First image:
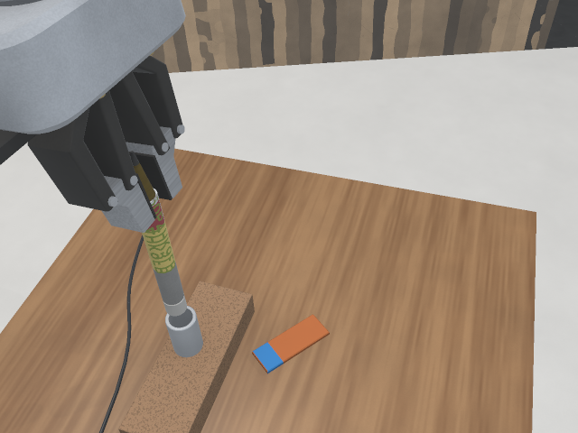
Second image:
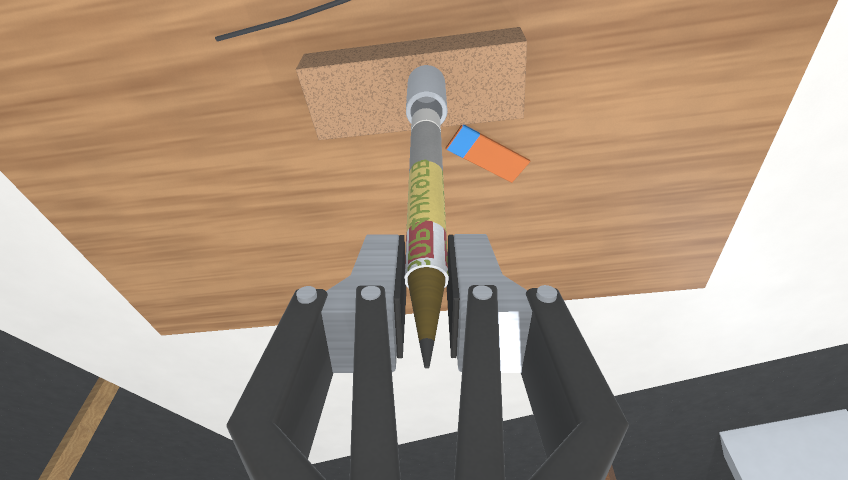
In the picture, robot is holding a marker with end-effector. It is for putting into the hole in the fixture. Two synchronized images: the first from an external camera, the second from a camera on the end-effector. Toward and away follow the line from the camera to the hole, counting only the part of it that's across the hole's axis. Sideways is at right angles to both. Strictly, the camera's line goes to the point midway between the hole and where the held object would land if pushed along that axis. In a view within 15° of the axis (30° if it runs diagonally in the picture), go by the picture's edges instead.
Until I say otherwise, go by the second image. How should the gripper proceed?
Shift the marker 1 mm further from the camera. Then slide it straight in.
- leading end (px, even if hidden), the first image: (176, 308)
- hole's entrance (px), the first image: (180, 317)
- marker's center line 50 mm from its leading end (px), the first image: (161, 255)
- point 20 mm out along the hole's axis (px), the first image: (175, 298)
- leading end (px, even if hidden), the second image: (425, 120)
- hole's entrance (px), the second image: (426, 112)
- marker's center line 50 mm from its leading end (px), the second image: (426, 186)
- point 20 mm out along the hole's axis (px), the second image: (426, 133)
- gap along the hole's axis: 10 mm
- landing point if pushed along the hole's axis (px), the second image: (425, 110)
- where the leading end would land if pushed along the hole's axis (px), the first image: (179, 317)
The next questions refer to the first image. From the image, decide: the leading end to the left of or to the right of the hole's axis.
left
